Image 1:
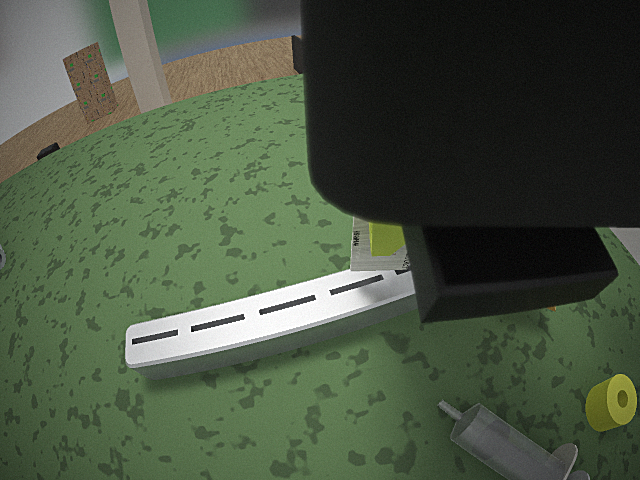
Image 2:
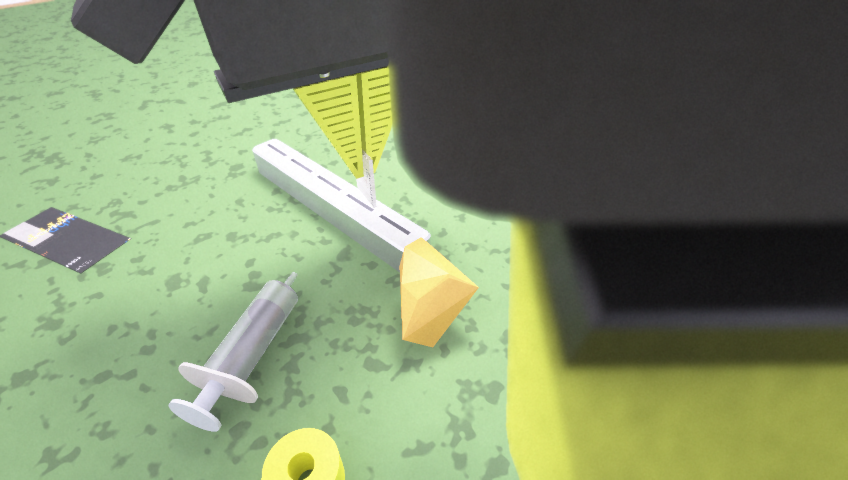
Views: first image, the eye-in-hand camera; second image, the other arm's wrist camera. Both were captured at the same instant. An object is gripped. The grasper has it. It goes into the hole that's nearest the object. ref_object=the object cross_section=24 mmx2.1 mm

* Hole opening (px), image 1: (357, 284)
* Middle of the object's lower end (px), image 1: (378, 268)
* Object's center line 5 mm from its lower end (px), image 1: (380, 261)
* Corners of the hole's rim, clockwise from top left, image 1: (328, 290), (381, 274), (384, 279), (331, 295)
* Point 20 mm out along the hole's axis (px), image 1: (360, 257)
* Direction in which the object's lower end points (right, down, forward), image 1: [0.02, 0.66, 0.75]
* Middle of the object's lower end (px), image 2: (366, 197)
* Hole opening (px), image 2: (359, 202)
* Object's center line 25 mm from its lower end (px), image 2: (362, 161)
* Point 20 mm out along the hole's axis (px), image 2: (356, 175)
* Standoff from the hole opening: 9 mm
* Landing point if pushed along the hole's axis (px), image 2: (368, 208)
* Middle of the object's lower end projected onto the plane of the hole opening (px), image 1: (376, 280)
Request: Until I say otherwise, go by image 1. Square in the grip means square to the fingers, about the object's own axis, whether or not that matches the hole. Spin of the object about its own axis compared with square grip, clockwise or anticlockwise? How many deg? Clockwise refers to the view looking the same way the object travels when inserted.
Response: 0.0°
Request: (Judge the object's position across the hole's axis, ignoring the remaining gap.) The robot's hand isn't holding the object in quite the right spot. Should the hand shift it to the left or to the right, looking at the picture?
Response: It should shift it to the left.
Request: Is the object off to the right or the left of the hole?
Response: It's off to the right.
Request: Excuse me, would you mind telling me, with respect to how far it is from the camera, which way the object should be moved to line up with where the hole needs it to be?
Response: Nearer the camera
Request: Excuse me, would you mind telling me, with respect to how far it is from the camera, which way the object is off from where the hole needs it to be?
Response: Too far from the camera
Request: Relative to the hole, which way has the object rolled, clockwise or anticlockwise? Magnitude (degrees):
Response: Clockwise, 17.6°
